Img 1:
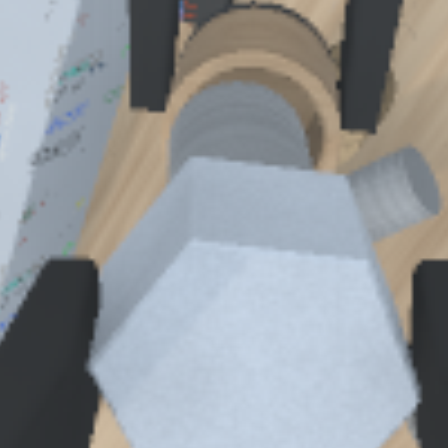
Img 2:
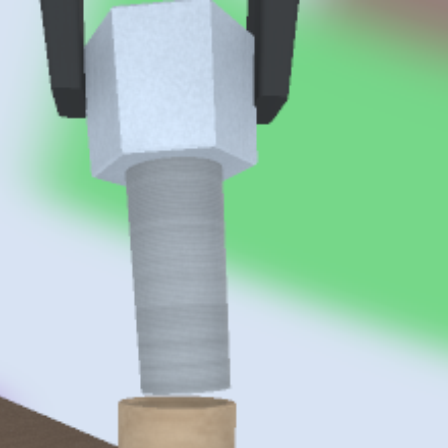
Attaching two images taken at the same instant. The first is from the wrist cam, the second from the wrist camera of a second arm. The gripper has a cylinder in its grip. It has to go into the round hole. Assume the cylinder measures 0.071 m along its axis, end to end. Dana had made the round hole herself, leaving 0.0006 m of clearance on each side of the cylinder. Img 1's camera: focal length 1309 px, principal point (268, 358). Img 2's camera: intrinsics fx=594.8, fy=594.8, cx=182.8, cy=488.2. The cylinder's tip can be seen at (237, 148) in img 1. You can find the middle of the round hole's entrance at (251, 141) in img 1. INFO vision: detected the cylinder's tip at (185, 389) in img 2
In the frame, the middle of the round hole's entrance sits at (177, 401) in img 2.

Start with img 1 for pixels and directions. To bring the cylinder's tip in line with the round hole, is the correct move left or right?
Right
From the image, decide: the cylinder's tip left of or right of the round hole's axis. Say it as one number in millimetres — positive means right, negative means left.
-2
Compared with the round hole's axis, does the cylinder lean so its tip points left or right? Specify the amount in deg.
Left, 3.8 degrees
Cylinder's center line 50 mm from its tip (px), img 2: (172, 154)
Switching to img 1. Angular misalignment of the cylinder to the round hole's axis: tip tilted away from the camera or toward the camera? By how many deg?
Toward, 0.4 degrees
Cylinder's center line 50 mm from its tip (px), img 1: (250, 296)
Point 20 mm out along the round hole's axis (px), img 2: (177, 312)
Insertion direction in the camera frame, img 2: [-0.01, 0.97, 0.25]
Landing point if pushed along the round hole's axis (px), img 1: (238, 142)
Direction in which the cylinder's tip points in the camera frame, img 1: [-0.05, -0.49, 0.87]
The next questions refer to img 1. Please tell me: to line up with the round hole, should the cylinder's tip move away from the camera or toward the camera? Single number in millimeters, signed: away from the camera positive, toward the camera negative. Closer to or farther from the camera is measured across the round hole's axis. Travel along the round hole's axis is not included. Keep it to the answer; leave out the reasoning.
0
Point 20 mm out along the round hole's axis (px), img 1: (247, 189)
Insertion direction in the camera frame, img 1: [0.01, -0.48, 0.88]
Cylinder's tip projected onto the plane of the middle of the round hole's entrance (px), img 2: (185, 401)
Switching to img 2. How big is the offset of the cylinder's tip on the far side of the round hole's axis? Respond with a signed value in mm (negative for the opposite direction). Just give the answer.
0
